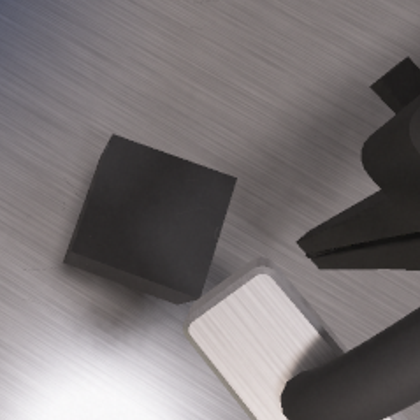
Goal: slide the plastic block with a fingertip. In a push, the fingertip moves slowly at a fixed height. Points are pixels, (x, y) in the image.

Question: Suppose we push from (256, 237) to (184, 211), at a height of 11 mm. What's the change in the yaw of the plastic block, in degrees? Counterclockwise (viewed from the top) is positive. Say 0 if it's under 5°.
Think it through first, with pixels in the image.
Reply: In the image, it goes mostly left.
The center of mass is at (145, 222). Projected to the push's height, it's at (142, 225).
The push's line passes above the center of mass.
Pushing left, above the center of mass, turns it counterclockwise.
Answer: 16
